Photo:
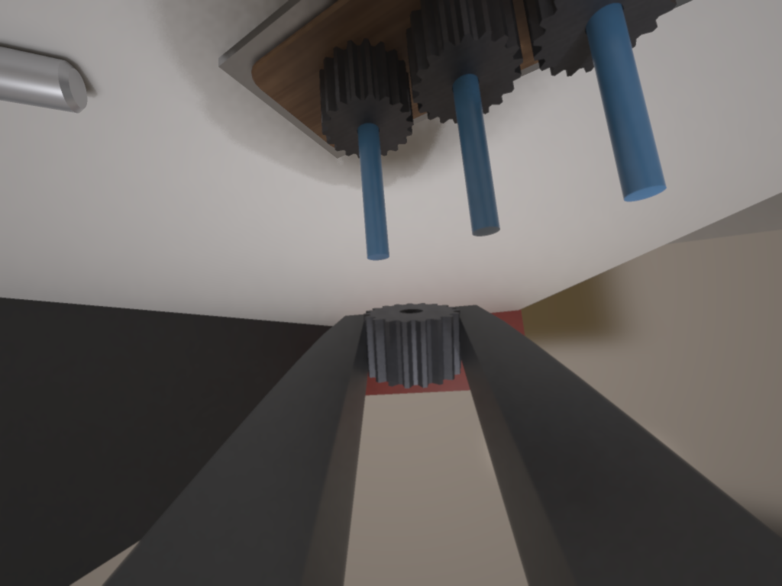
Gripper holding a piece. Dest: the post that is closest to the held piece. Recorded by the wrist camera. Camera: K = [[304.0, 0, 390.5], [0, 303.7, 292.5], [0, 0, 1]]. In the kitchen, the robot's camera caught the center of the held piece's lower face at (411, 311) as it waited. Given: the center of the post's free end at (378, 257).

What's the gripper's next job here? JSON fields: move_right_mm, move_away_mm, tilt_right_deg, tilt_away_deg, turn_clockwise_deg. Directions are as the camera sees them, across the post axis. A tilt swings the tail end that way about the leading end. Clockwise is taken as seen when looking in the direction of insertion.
{"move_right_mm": -9.9, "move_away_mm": -5.9, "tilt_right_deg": 2, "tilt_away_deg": -17, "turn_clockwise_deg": 0}
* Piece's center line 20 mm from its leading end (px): (413, 365)
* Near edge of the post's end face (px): (377, 254)
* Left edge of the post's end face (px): (367, 258)
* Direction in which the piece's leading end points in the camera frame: [-0.05, -0.99, -0.13]
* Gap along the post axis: 19.1 mm
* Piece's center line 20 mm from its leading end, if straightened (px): (416, 368)
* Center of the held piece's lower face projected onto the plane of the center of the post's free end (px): (406, 259)
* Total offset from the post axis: 11.5 mm
